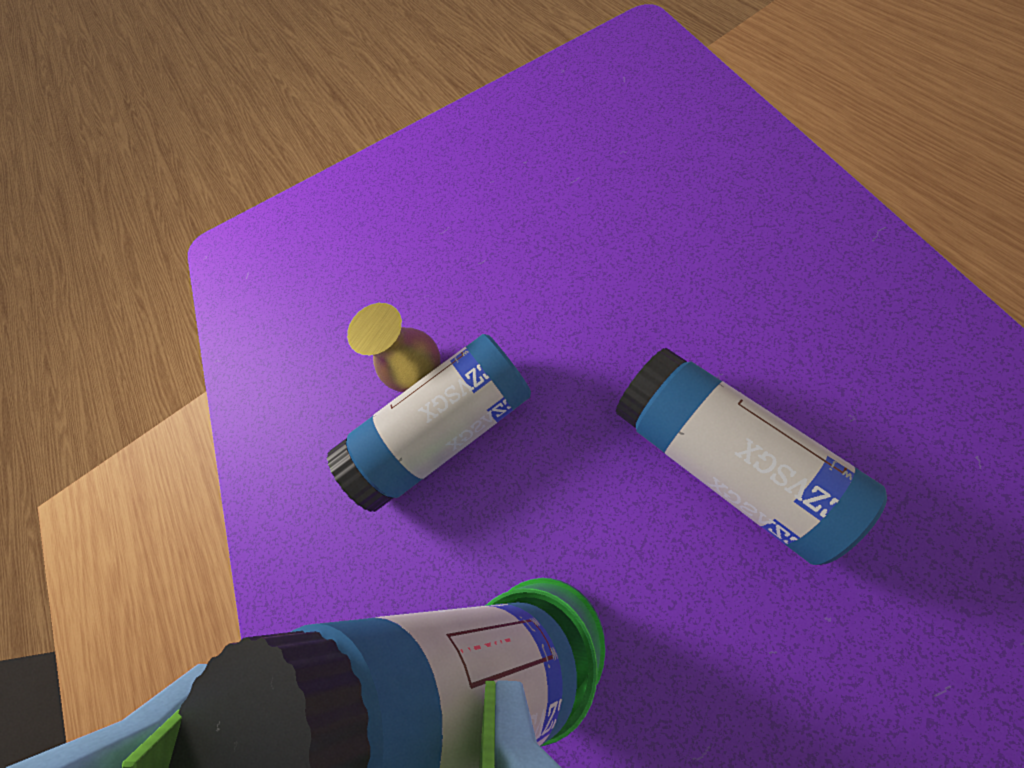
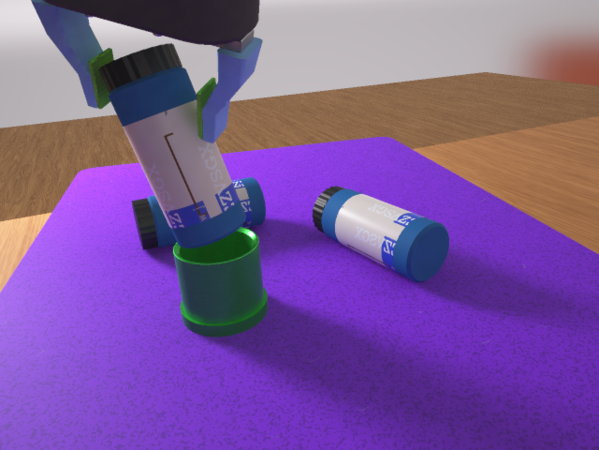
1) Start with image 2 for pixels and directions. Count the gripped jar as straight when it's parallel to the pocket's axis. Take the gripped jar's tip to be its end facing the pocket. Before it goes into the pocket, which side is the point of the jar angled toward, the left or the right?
It's angled toward the right.
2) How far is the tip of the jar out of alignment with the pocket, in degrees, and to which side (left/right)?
15 degrees, right
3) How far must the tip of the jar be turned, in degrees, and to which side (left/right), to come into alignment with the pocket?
15 degrees, left
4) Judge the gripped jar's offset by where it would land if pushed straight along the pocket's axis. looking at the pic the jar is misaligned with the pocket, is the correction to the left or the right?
to the right
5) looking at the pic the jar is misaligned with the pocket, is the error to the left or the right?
to the left
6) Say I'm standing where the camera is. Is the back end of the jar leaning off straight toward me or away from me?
Away
